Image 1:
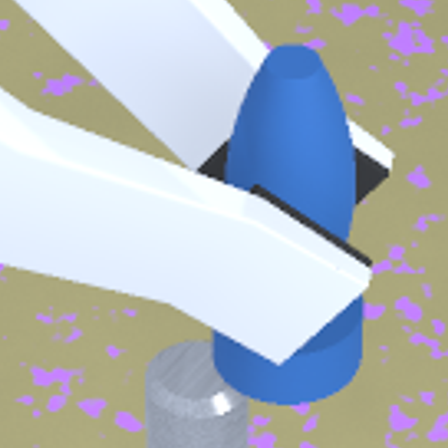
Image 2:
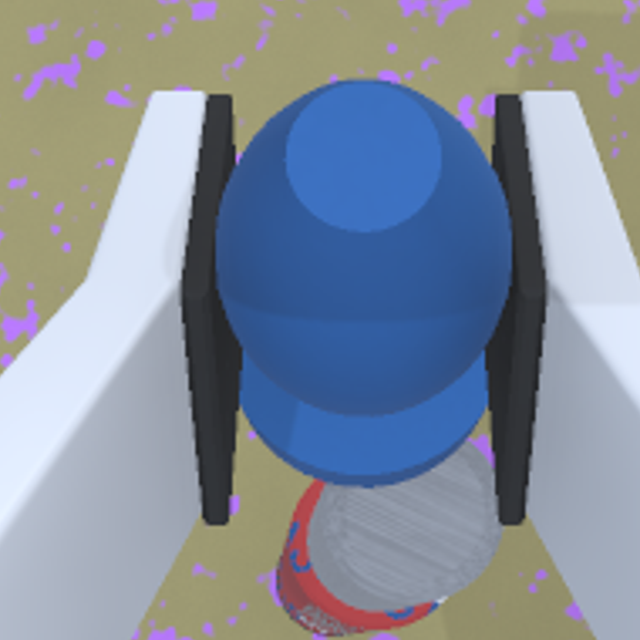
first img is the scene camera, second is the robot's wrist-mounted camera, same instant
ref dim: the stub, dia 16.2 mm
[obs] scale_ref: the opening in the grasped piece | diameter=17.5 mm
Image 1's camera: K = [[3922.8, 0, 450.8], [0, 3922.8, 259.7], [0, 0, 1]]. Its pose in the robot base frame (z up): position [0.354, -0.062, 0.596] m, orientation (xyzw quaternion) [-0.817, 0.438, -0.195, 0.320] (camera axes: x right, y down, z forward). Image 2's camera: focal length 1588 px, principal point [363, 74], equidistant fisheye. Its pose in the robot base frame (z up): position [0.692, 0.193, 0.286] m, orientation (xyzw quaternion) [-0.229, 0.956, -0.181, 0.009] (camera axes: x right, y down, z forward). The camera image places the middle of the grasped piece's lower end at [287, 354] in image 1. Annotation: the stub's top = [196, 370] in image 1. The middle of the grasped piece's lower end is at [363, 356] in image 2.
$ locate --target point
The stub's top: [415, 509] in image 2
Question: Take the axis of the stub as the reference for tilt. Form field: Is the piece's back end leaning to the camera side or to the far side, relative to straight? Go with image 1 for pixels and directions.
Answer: The back end leans 3.8° to the far side.

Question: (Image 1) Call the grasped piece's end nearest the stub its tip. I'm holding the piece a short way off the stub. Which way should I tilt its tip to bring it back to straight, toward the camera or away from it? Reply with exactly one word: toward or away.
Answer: away

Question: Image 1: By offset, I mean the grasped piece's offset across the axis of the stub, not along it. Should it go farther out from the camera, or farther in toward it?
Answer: Farther in toward the camera, 2.5 mm.
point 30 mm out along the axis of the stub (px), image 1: [195, 234]
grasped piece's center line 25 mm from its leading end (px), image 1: [289, 233]
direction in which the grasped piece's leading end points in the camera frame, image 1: [-0.04, 0.74, 0.67]
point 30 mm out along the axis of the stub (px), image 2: [459, 472]
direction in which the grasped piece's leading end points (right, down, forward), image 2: [0.00, 0.35, 0.94]
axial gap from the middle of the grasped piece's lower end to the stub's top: 0.9 mm
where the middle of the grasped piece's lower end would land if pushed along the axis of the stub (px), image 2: [363, 358]
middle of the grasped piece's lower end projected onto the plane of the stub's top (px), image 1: [286, 358]

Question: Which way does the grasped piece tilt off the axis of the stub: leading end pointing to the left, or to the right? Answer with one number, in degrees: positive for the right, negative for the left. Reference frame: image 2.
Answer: +3.8

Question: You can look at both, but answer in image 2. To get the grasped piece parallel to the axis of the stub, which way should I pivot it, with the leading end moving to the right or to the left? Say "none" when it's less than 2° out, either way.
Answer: left
